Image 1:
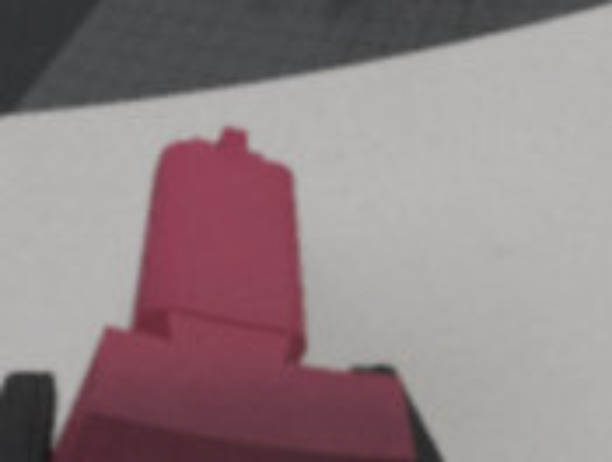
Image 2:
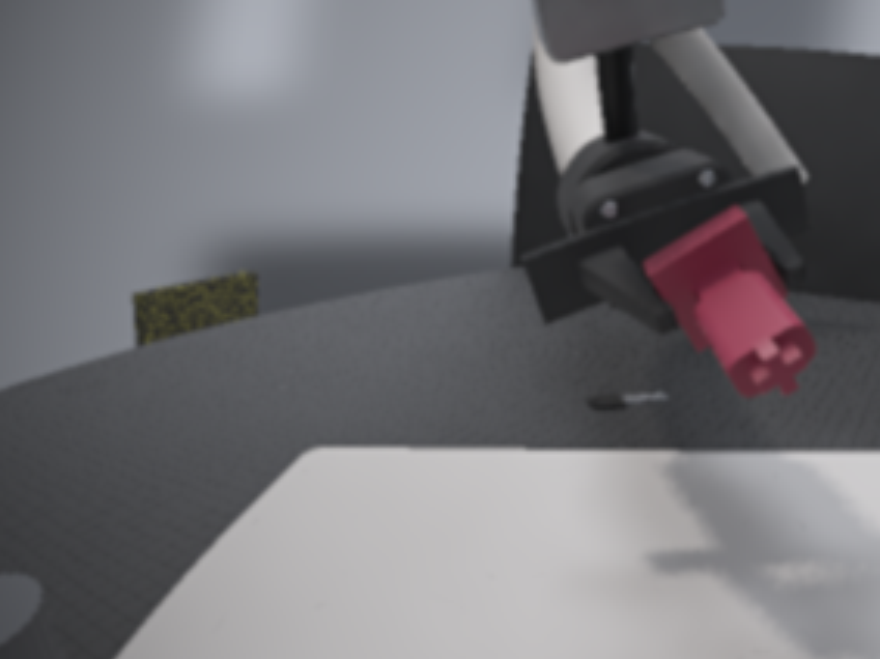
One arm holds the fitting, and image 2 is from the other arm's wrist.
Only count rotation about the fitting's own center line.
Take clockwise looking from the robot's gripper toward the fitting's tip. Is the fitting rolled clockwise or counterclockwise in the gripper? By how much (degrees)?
16° clockwise
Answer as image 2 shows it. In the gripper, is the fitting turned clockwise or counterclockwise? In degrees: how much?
16° counterclockwise
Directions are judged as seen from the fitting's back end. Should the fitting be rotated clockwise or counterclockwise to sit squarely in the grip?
Counterclockwise
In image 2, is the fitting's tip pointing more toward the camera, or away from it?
Toward
